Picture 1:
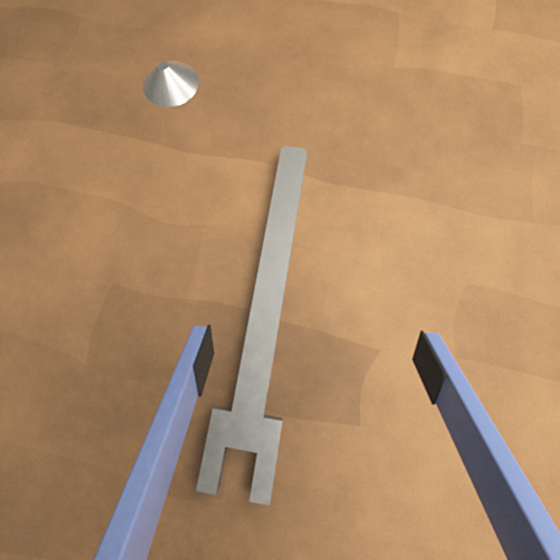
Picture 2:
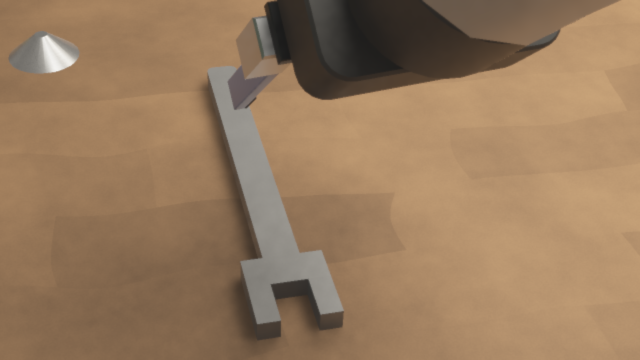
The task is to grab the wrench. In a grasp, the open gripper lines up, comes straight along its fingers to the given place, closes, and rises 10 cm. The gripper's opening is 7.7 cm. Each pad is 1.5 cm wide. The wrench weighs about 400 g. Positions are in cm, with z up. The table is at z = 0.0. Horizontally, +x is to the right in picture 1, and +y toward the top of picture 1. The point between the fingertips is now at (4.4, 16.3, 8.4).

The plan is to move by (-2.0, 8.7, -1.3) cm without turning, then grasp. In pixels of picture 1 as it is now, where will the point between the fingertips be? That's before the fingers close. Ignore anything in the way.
(265, 163)

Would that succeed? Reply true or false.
false

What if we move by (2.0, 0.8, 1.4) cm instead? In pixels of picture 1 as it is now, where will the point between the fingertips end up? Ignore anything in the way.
(375, 316)

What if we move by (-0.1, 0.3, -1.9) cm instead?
(307, 337)
